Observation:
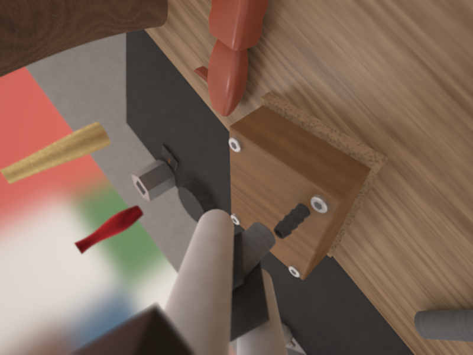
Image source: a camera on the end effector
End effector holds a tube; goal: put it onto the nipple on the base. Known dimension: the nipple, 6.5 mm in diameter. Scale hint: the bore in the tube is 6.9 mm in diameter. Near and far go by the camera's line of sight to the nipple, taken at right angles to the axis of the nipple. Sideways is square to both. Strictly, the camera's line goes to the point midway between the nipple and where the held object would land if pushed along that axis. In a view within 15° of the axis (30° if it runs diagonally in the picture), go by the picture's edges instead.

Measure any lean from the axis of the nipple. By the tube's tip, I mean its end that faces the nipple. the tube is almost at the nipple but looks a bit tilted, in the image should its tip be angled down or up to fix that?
its tip should be angled down.
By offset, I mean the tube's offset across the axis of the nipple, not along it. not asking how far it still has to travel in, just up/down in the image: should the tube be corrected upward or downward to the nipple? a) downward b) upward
a
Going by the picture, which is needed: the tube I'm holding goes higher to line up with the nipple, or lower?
lower
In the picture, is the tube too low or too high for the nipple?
It's too high in the picture.
